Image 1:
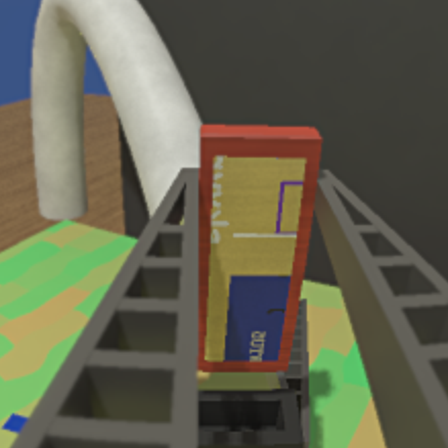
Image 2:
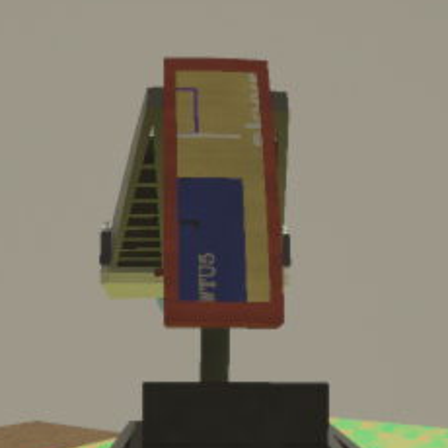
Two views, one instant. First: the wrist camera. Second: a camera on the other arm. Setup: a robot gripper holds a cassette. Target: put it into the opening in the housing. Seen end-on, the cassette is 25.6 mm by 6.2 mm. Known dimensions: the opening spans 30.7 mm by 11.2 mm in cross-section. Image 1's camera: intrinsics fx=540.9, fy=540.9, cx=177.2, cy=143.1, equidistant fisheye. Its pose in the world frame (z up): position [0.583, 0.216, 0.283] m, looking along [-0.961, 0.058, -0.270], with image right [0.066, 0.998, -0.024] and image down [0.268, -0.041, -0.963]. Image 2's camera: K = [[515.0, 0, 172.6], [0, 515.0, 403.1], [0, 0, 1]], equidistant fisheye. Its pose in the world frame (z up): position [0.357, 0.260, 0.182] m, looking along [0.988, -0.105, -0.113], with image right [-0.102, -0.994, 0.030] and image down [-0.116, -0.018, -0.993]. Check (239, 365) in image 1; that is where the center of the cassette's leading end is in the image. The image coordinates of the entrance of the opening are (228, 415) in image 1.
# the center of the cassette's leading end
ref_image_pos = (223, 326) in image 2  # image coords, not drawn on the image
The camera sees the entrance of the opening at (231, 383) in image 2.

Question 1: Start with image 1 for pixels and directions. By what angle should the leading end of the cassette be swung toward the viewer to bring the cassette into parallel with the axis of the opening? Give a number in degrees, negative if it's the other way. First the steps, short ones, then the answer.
If it were straight, the cassette would be seen about 45° from end-on
It's seen about 45° from end-on
Its back end leans 45 - 45 = 0°
So: 0

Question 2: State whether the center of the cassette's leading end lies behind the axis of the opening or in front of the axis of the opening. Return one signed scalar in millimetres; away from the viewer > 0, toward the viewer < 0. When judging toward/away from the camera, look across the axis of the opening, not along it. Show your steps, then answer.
Image 1: leading end at (239, 365), opening at (228, 415)
Image 2: leading end at (223, 326), opening at (231, 383)
Let g be the gap along the axis, d the offset away from image 1's camera, and s the offset to the right in image 1
s ≈ 1.7 mm
In image 1 it looks 14.2 mm out along the axis: 0.64 g + 0.77 d - 0.01 s = 14.2
In image 2 it looks 12.1 mm out along the axis: 1.0 g + 0.03 d = 12.1
Solving: g = 11.8 mm, d = 8.6 mm
So: 8.6

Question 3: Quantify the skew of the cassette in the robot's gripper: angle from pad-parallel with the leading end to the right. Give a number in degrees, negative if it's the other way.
0
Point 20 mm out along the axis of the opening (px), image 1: (232, 366)
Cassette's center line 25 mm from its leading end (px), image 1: (246, 295)
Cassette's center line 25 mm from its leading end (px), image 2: (221, 217)
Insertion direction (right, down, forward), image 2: [0.00, 1.00, 0.01]
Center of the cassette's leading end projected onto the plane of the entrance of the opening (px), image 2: (223, 381)
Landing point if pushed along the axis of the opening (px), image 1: (236, 393)
